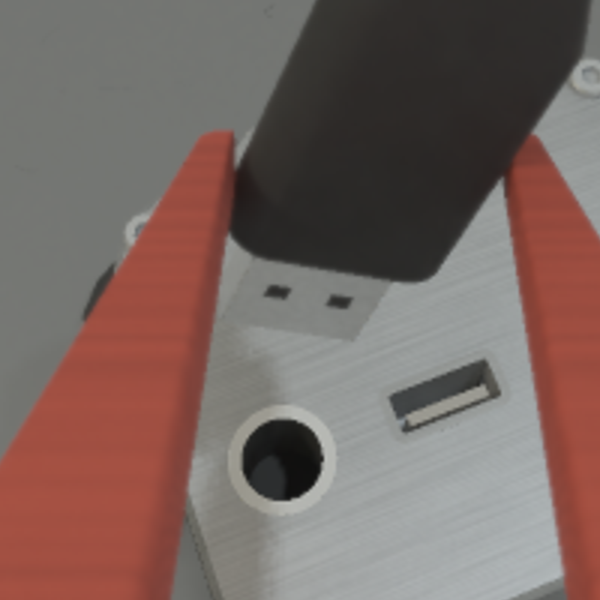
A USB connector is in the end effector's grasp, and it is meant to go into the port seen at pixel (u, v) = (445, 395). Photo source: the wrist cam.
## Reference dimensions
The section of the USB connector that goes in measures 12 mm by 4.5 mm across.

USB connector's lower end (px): [287, 310]
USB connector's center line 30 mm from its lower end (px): [413, 90]
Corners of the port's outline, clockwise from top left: [387, 395], [486, 357], [502, 395], [403, 434]
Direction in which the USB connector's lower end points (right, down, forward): [-0.34, 0.66, 0.67]
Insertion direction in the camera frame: [-0.02, 0.52, 0.85]
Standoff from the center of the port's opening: 45.5 mm

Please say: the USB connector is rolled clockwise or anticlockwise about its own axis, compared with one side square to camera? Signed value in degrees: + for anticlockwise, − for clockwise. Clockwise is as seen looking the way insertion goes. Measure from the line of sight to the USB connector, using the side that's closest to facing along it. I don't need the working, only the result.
25.4

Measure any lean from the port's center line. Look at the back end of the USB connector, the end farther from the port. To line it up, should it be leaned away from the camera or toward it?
Toward it

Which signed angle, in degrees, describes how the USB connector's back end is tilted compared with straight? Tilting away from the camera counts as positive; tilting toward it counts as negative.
+14.5°

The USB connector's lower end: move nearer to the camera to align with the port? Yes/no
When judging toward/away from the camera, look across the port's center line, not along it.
No

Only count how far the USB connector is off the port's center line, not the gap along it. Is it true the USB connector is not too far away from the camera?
Yes

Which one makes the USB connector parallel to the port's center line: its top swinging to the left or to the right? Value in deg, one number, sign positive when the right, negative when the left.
-17.8

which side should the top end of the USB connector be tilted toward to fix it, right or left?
left

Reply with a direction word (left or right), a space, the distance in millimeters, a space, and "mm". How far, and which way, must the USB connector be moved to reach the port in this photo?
right 15.8 mm

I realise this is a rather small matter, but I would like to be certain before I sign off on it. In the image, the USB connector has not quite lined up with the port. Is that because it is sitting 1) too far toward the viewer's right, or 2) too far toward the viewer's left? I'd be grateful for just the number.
2

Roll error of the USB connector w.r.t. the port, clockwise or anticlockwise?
Clockwise
